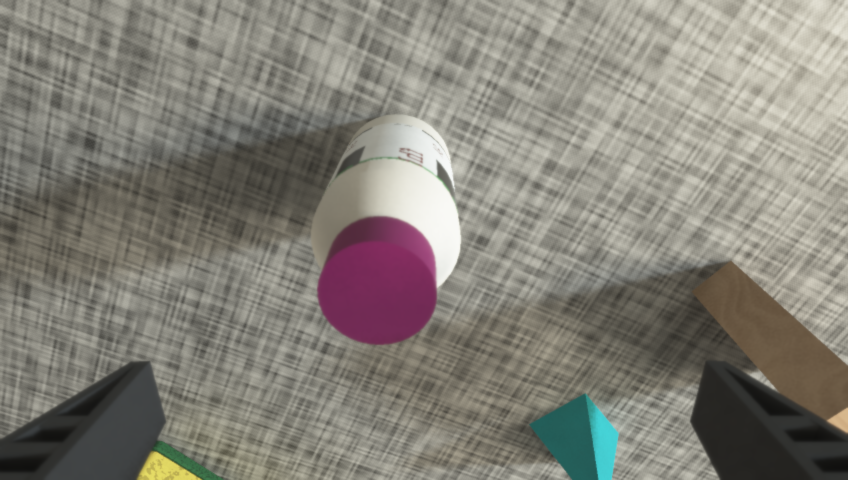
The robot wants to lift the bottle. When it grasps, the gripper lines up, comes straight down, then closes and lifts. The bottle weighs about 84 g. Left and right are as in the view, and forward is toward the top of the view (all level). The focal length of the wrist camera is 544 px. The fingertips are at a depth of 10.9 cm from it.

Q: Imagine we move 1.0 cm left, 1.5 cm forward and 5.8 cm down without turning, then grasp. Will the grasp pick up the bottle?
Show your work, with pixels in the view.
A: Open fingertips: (203, 214) and (580, 213)
Their height above the table: 6.4 cm
Way in: clear.
The fingers overlap it by 3.5 cm from their tips.
Width at the pads: 4.1 cm
Once gripped, the pads press on it head-on.
Weight: about 84 g
Center of mass: (391, 207), 0.7 cm horizontally from the middle of where it's gripped
The pads can hold that.
Answer: Yes.
